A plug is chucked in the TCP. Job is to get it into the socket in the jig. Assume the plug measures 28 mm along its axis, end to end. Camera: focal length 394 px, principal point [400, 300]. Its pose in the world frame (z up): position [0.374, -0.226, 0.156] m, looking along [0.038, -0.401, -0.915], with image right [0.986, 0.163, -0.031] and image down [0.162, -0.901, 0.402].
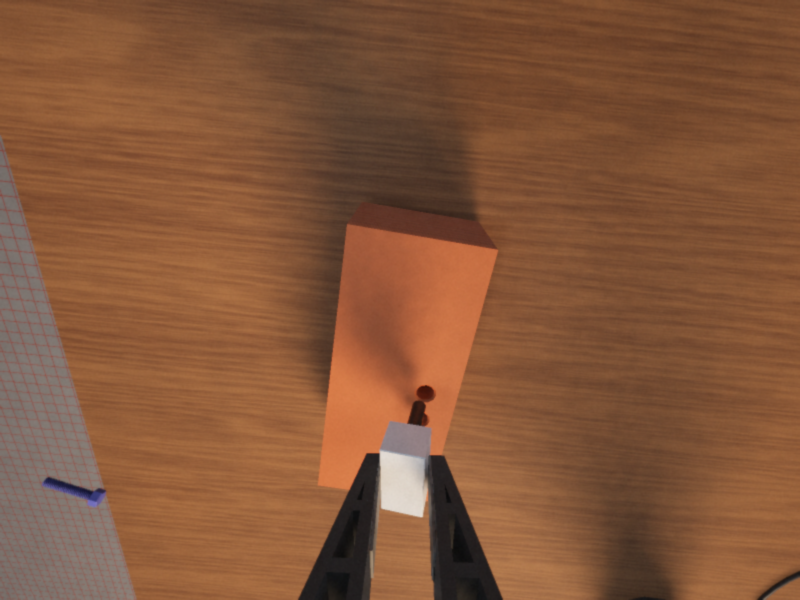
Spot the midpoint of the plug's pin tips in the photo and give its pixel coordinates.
[418, 418]
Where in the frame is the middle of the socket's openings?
[422, 406]
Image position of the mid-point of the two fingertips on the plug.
[405, 466]
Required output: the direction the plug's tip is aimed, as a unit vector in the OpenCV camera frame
[0.22, -0.43, 0.87]
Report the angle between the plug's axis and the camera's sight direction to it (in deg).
44°
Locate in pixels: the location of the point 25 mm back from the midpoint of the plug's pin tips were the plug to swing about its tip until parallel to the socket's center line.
[419, 476]
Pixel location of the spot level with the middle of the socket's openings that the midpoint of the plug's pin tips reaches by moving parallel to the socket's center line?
[418, 406]
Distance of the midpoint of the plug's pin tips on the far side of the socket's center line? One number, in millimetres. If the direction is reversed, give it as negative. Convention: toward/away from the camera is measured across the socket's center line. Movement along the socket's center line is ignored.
0.0
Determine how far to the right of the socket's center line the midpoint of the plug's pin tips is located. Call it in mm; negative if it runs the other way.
-1.3
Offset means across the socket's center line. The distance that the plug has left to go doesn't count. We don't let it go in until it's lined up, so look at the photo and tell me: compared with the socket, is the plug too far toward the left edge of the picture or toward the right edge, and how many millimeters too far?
Toward the left edge, 1.3 mm
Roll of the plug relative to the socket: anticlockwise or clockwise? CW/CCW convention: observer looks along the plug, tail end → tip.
Anticlockwise
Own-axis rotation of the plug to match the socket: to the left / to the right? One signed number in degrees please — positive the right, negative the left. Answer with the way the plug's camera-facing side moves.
9
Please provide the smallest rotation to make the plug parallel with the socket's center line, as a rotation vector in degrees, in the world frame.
[-4, 11, 0]
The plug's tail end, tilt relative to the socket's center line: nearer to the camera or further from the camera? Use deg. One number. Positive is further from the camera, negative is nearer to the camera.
2
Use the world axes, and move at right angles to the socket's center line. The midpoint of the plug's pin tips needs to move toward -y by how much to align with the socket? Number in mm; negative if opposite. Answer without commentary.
-0.3
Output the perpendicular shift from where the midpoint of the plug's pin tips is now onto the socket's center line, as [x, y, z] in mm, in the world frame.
[1.3, 0.3, 0.0]
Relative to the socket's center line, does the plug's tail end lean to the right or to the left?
Left
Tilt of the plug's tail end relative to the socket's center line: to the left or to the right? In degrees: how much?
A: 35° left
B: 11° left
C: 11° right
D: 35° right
B
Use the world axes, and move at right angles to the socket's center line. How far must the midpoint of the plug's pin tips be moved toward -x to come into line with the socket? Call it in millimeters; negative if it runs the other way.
-1.3
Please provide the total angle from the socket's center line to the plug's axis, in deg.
11°
